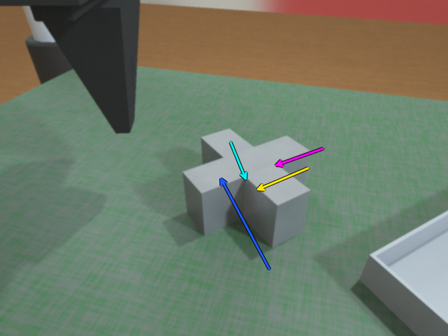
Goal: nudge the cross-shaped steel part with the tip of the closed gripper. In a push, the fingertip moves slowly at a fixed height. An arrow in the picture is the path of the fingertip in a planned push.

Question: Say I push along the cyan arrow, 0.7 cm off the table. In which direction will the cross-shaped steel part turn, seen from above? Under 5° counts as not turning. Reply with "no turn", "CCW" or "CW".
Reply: CCW
